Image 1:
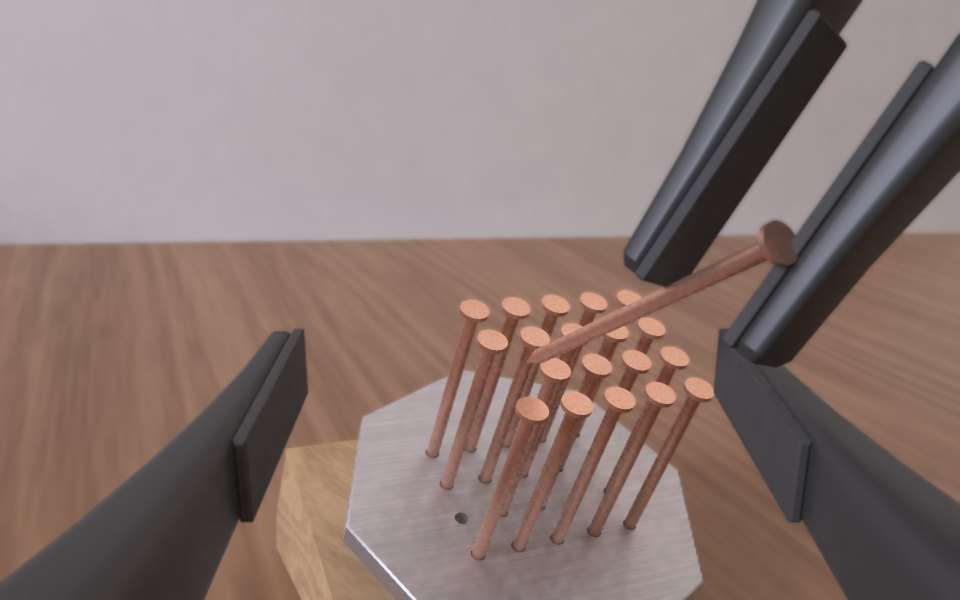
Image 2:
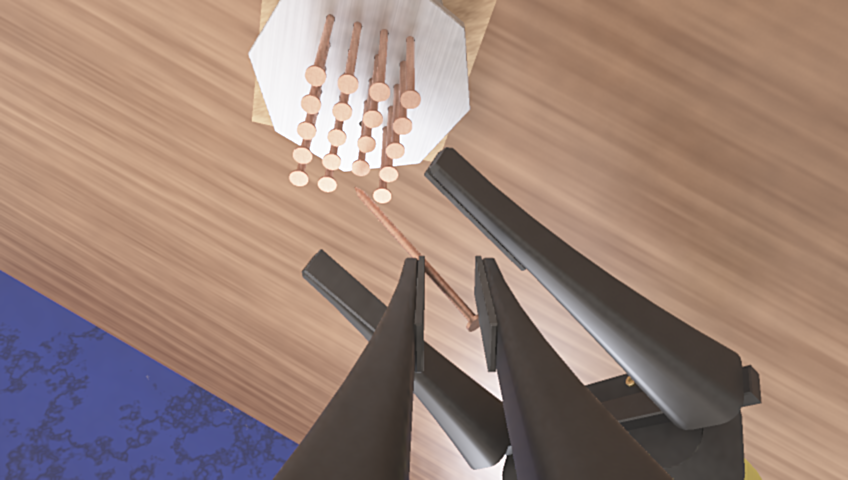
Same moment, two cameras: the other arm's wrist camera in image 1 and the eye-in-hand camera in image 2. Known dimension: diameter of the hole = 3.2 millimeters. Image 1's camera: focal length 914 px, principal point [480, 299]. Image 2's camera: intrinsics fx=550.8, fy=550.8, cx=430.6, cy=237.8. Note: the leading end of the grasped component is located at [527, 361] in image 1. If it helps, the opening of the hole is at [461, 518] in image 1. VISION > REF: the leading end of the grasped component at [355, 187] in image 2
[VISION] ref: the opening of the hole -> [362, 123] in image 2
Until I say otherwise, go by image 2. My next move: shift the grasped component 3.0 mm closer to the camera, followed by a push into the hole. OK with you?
Not yet. That move goes the wrong way. Swing the grasped component's back end 34.6° left, pivoting on its tip. Move the grasped component 3.0 mm farther from the camera. Then slide it straight in.
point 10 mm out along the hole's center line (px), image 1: [472, 488]
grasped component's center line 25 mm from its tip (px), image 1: [602, 326]
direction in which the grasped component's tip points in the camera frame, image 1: [-0.46, 0.29, 0.84]
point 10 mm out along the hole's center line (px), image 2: [361, 137]
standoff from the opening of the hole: 45.3 mm
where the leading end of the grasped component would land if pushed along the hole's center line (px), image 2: [363, 117]
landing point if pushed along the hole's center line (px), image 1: [473, 514]

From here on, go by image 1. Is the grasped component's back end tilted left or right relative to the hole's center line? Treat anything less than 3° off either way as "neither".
right

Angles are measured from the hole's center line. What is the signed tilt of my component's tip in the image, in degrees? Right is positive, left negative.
-22.9°
